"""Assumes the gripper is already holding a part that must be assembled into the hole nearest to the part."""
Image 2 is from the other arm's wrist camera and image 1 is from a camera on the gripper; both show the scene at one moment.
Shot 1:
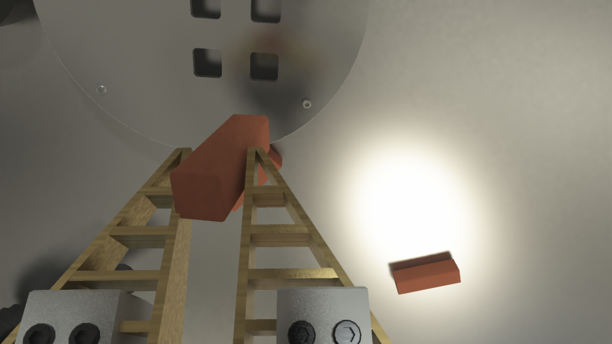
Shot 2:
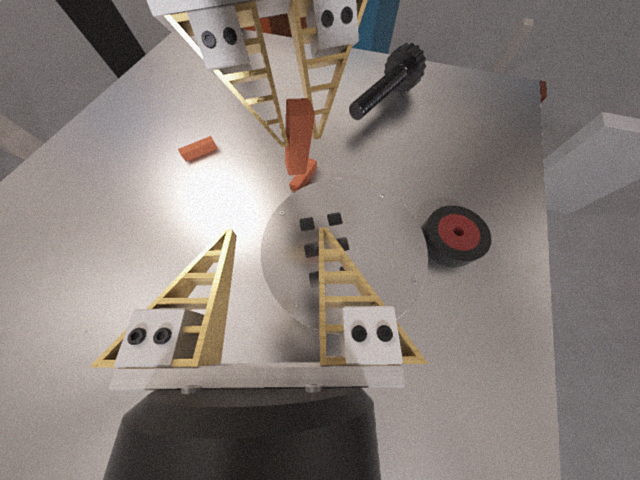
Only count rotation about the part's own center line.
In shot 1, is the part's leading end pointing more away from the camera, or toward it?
away
